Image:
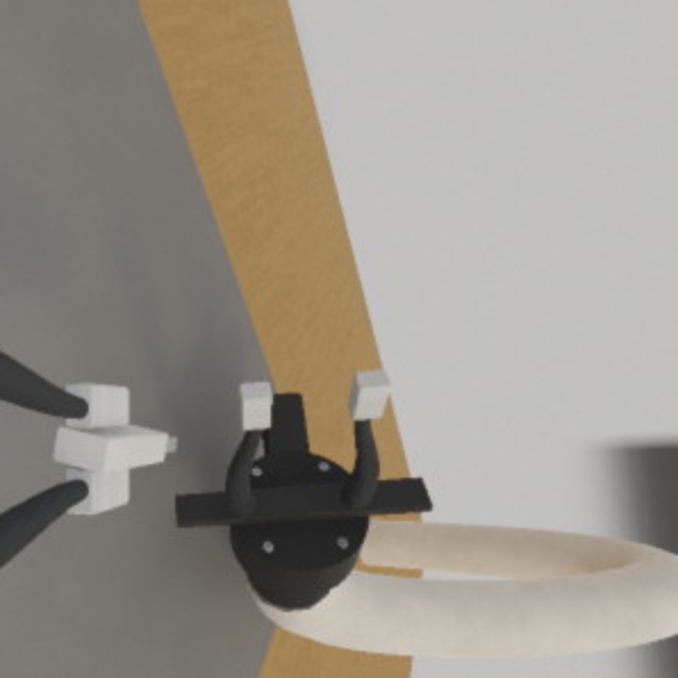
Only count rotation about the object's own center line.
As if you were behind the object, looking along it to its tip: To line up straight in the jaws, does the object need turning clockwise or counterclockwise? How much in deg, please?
Counterclockwise, 11°
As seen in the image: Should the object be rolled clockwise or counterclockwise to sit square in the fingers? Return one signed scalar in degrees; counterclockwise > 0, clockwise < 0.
11
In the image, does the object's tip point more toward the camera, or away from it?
Away
